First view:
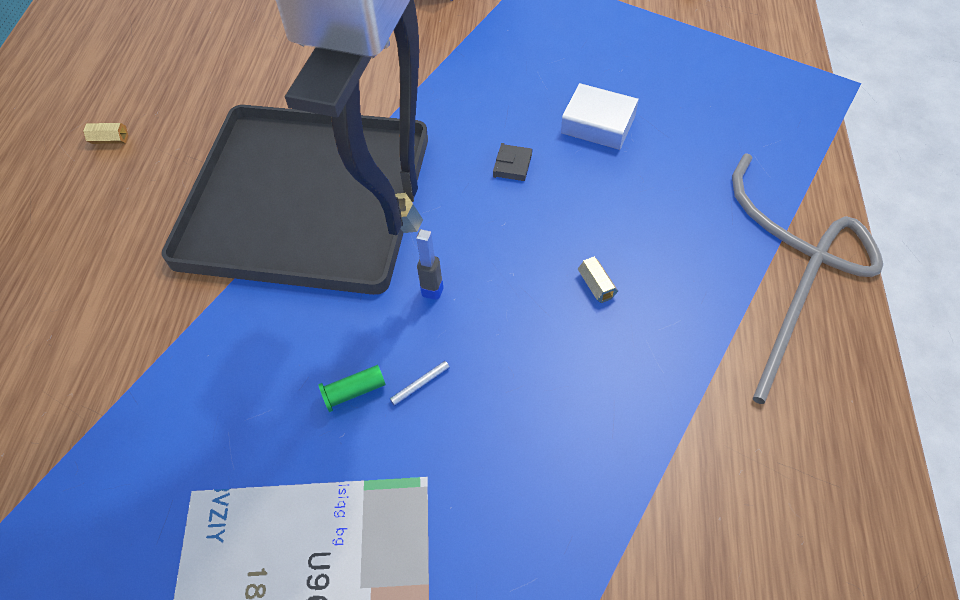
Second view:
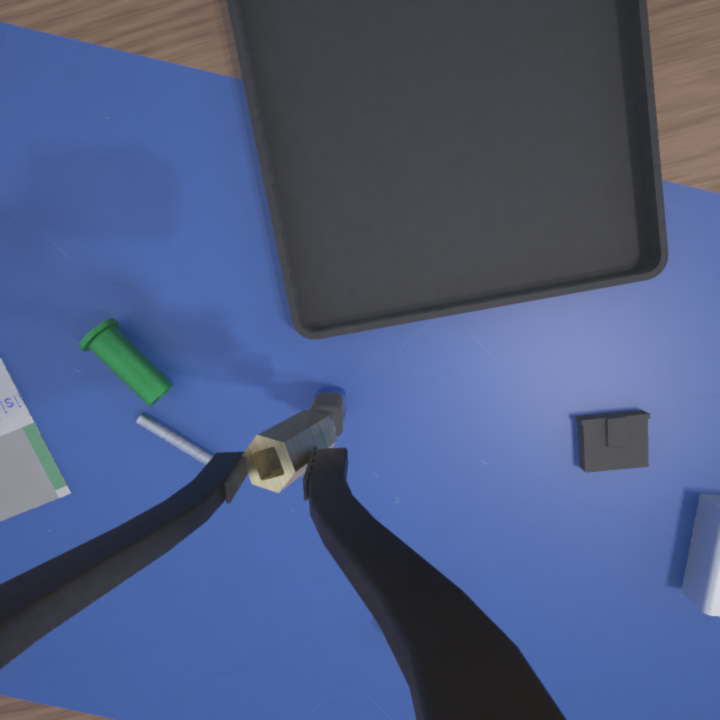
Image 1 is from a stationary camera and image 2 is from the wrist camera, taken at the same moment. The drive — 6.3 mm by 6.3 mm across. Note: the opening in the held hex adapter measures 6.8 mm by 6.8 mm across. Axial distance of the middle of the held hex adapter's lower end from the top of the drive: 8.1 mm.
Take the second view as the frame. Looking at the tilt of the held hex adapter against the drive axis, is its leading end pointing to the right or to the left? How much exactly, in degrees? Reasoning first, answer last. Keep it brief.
Leading end at [314, 433]
20 mm back along its center line: [276, 458]
If it were straight, that would be at [305, 460]
The difference has a component of 28.7 px to the left
At about 4.35 px/mm, that's 28.7 / 4.35 = 6.6 mm
Its tail end leans asin(6.6 / 20) = 19° that way, so its leading end points to the right
=> Right, 19 degrees
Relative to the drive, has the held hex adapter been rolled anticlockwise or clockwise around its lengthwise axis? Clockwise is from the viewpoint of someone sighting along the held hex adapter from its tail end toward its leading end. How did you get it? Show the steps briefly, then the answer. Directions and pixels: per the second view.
Across its leading end, its midline runs from [305, 410] to [322, 456]
Matched to the drive, that would run from [312, 409] to [315, 457]
So it's rolled about 19° anticlockwise
=> Anticlockwise
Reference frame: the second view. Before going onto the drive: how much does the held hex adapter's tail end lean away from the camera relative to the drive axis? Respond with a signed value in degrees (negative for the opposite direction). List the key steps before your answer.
Leading end at [314, 433]
20 mm back along its center line: [276, 458]
If it were straight, that would be at [305, 460]
The difference has a component of 8.9 px further from the camera
At about 4.14 px/mm, that's 8.9 / 4.14 = 2.1 mm
Its tail end leans asin(2.1 / 20) = 6° that way, so its leading end points nearer to the camera
=> 6
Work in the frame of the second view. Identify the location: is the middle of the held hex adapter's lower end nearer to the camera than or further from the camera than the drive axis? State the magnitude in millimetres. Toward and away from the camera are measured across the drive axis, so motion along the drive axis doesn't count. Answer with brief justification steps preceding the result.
The second view: leading end at [314, 433], drive at [318, 447]
The first view: leading end at [410, 221], drive at [423, 233]
Let g be the gap along the axis, d the offset away from the second view's camera, and s the offset to the right in the second view
s ≈ -2.1 mm
In the second view it looks -3.2 mm out along the axis: 0.34 g + 0.94 d + 0.02 s = -3.2
In the first view it looks 7.3 mm out along the axis: 0.62 g - 0.57 d + 0.55 s = 7.3
Solving: g = 7.9 mm, d = -6.2 mm
=> Nearer, 6.2 mm
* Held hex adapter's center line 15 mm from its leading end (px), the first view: [403, 211]
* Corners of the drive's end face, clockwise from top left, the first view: [420, 229], [430, 231], [426, 238], [417, 236]
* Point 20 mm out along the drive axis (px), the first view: [419, 209]
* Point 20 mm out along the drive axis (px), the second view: [310, 474]
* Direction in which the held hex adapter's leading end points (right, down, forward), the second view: [0.36, -0.16, 0.92]
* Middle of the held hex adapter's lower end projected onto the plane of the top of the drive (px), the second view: [317, 425]
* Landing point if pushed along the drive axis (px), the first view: [411, 231]
